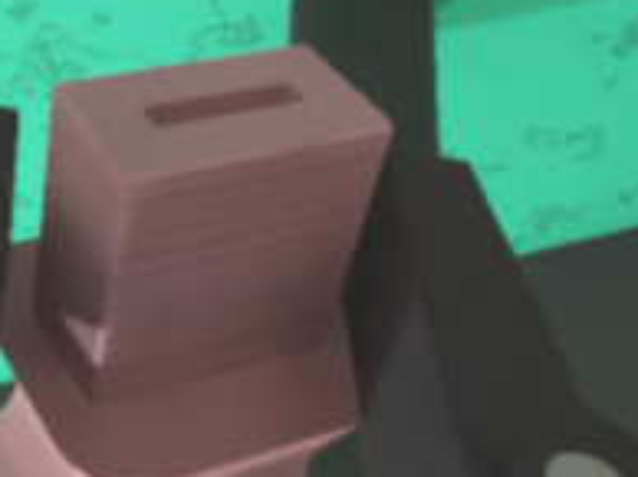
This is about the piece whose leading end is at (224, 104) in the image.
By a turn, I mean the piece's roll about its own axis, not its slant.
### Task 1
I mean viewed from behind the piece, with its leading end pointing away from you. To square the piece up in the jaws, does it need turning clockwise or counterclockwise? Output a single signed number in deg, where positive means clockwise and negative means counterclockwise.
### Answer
-28

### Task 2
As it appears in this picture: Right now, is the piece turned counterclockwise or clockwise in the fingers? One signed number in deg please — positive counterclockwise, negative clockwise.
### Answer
28

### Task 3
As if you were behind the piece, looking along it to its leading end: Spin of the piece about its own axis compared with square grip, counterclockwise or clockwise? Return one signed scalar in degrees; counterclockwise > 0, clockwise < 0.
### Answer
-28
